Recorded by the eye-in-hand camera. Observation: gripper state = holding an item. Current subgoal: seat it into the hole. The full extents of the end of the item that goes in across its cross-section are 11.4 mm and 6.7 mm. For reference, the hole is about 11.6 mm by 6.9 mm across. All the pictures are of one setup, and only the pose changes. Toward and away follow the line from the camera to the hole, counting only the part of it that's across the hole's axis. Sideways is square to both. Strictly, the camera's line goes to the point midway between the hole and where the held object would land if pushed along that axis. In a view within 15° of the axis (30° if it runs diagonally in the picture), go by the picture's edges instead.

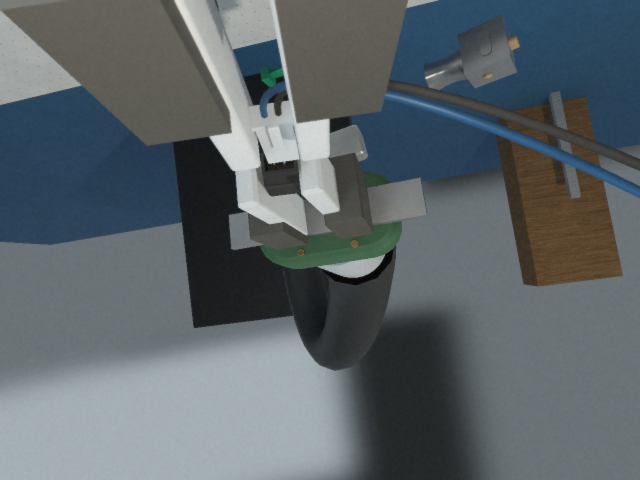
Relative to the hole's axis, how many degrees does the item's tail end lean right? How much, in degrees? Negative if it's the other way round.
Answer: 0.0

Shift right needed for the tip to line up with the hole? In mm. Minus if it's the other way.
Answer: -3

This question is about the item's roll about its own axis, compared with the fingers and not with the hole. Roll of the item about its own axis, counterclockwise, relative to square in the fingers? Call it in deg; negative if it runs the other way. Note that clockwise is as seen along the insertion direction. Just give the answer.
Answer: 0.0

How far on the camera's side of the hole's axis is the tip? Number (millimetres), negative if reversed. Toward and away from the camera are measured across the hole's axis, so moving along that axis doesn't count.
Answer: +2

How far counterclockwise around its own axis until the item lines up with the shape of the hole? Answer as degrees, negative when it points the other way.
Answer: -1.5
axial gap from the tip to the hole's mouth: 10 mm

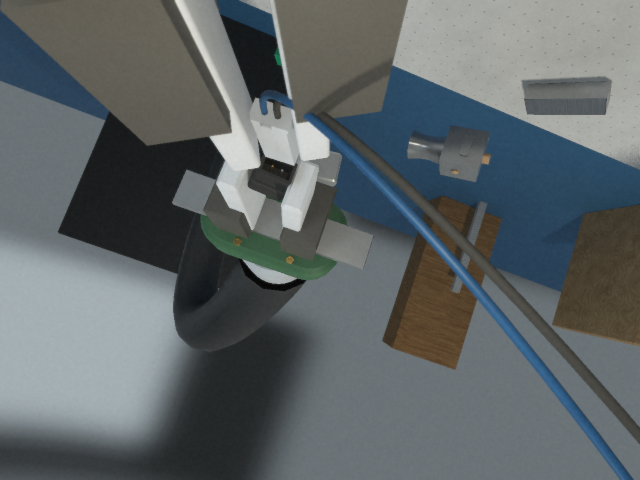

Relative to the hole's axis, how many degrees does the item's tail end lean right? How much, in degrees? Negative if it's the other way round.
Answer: -18.6

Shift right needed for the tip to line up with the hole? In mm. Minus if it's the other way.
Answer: +1

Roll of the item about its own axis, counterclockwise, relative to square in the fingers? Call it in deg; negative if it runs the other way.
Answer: -27.4

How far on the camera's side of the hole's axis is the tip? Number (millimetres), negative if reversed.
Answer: -1

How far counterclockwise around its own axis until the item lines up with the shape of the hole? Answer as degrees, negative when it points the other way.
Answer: +0.2
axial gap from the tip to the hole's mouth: 12 mm

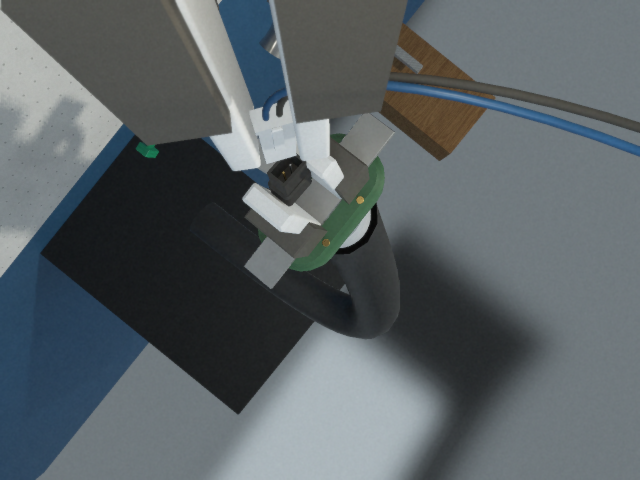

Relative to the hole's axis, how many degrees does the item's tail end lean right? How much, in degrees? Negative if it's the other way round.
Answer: +2.3

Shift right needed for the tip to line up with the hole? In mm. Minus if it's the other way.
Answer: +1

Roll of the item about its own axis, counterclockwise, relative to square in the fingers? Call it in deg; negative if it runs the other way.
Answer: +9.6

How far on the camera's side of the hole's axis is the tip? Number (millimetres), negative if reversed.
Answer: -2

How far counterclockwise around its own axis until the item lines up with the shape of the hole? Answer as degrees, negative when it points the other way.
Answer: +32.3
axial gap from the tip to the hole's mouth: 12 mm

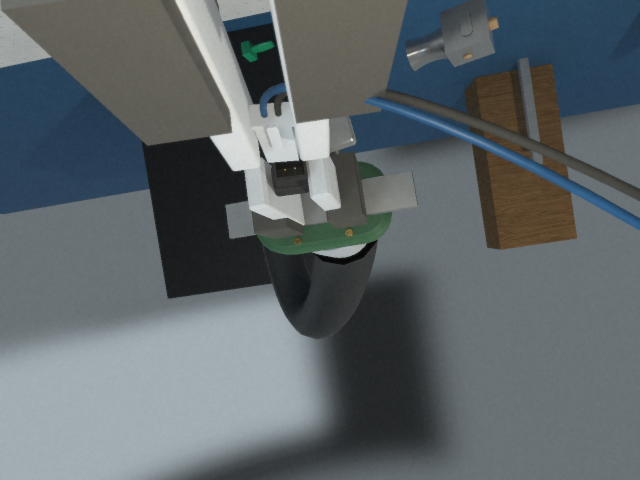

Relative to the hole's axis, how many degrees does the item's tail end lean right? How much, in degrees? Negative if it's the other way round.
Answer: -3.6

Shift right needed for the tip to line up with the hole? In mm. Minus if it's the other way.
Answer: +2

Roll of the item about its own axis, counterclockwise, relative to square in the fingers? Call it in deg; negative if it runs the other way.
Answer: -4.1

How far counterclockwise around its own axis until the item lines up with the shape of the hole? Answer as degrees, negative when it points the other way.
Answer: +4.1
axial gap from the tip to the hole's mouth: 19 mm

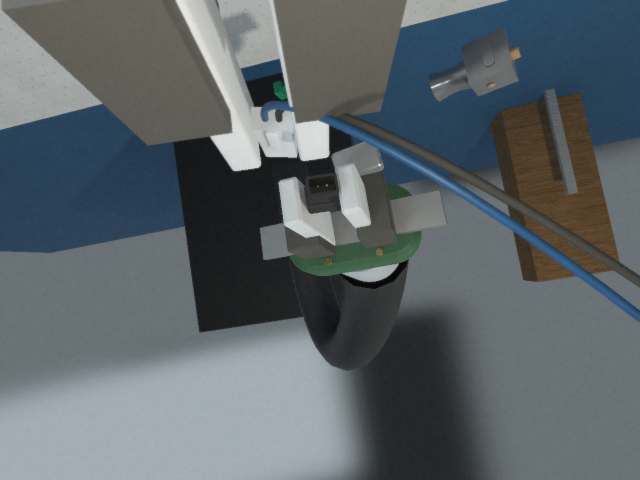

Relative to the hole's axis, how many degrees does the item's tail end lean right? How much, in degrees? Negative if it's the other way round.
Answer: 0.0

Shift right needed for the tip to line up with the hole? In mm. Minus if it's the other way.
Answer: +13

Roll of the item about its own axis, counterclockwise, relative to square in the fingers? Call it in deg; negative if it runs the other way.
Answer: -10.0

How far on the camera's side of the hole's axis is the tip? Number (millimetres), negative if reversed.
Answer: -6

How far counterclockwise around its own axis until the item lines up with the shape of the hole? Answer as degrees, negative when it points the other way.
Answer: +10.0
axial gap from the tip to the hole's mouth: 30 mm

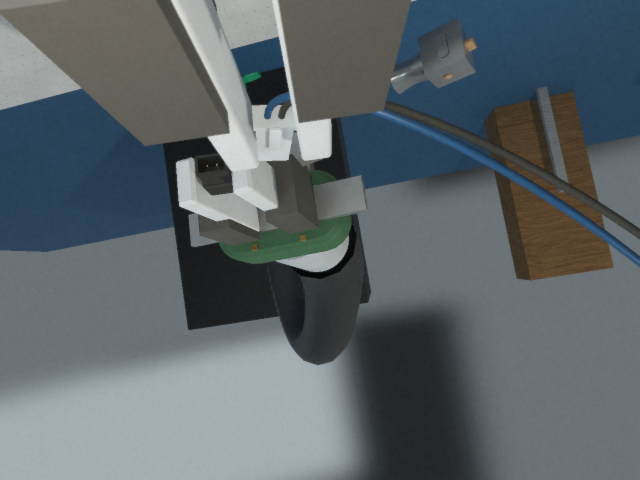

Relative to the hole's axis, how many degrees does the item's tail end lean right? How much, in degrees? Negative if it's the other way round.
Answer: +7.9

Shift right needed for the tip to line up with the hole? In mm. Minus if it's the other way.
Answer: -24

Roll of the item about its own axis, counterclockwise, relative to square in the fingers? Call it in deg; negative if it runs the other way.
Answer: -2.9

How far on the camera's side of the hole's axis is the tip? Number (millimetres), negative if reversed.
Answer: +22

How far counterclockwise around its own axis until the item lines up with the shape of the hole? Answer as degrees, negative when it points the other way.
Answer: +2.6
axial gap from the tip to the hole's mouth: 26 mm

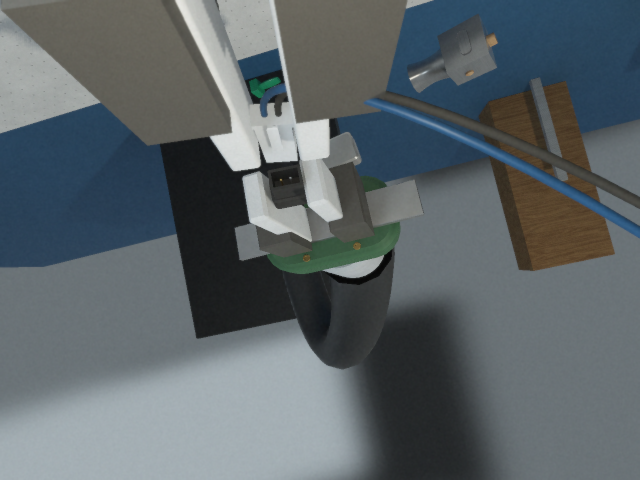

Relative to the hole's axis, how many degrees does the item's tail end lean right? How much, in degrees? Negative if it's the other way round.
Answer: +0.9

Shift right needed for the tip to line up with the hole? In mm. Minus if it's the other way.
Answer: -2

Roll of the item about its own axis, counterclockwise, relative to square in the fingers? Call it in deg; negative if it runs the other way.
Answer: -4.8

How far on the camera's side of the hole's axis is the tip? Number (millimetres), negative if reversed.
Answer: 0

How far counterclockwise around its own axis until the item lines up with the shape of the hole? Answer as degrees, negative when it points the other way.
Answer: +7.7
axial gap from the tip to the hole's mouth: 23 mm
